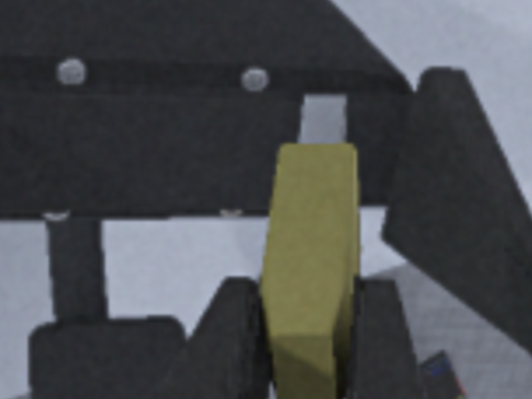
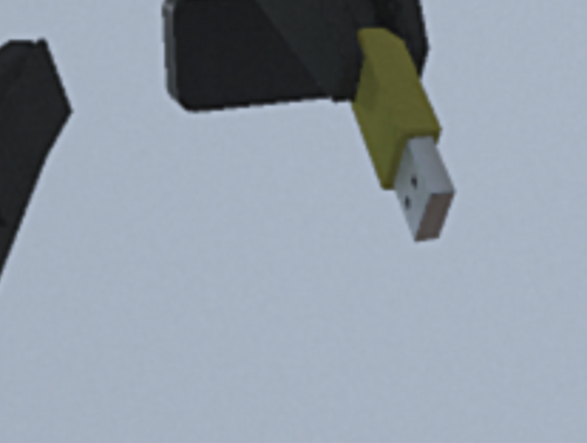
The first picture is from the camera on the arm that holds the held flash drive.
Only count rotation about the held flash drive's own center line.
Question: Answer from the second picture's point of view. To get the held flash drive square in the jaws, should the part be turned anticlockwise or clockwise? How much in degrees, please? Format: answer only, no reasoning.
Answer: Anticlockwise, 1 degree
